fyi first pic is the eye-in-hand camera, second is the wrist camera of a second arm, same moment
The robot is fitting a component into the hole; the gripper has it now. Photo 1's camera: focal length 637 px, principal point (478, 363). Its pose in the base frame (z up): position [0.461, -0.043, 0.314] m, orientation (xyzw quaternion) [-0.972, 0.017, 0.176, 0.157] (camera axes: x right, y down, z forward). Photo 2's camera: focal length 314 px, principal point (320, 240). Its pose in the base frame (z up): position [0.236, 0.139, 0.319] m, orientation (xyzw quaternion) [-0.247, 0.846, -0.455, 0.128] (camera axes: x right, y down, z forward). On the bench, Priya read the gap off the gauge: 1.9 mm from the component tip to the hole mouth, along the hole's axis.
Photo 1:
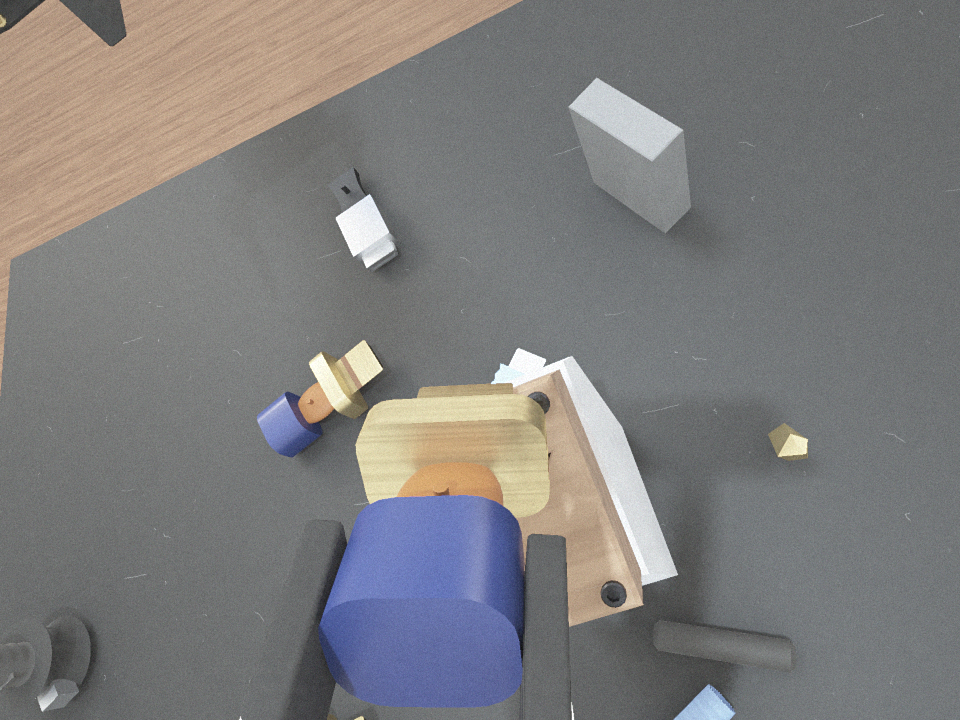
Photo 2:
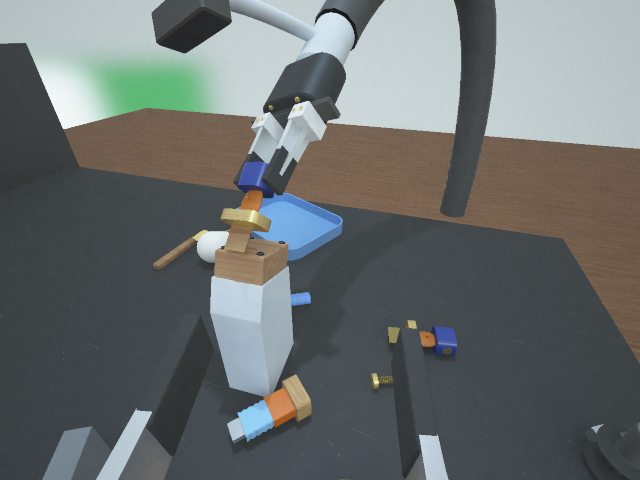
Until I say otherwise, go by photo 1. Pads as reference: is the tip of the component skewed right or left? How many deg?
0 degrees
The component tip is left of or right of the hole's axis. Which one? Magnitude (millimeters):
left, 11 mm
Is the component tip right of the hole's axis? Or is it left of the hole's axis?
left
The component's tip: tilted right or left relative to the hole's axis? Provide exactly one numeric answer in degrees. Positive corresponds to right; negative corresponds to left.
-7
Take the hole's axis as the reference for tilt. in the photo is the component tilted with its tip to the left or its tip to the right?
left
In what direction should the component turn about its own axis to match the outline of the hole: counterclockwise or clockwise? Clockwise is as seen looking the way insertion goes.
counterclockwise
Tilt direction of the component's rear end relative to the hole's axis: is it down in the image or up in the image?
down
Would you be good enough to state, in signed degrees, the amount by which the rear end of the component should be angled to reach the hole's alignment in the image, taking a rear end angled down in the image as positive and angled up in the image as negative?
-26°
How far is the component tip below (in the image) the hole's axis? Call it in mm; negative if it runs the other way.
-22
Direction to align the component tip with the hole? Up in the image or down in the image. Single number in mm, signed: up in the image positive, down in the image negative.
-22
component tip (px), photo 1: (467, 391)
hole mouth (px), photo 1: (510, 477)
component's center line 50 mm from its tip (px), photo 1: (442, 534)
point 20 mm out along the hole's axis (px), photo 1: (494, 498)
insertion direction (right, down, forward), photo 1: [0.22, -0.06, 0.97]
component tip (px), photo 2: (235, 251)
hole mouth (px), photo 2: (247, 247)
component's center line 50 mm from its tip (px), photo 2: (254, 195)
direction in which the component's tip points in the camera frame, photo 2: [-0.25, 0.94, -0.24]
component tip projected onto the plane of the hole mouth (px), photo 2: (235, 253)
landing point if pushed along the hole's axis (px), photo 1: (469, 391)
